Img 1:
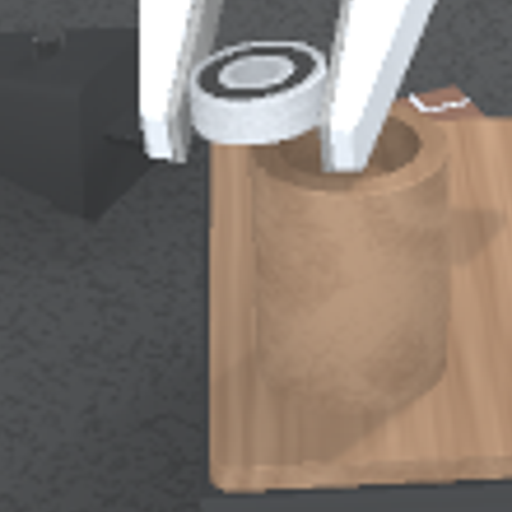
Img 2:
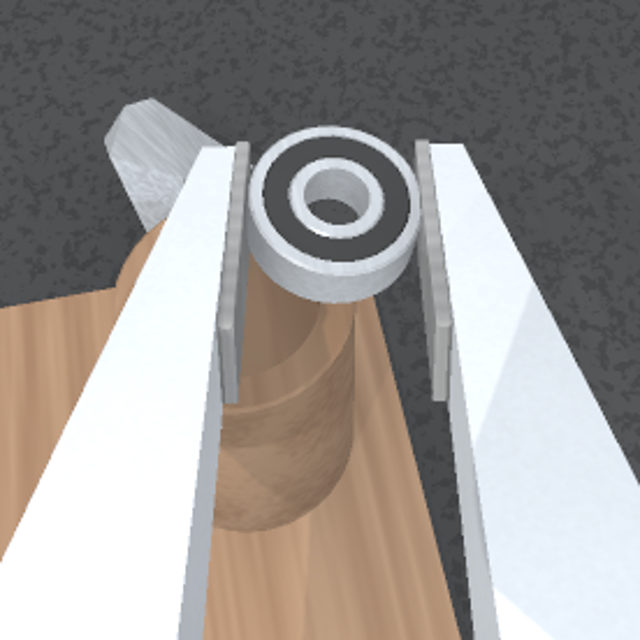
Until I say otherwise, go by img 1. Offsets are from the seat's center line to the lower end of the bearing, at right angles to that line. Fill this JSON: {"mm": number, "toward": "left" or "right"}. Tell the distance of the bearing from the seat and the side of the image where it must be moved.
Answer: {"mm": 11.7, "toward": "right"}
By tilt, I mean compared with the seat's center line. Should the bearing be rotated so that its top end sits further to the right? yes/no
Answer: yes
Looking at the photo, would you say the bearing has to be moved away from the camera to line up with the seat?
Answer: Yes
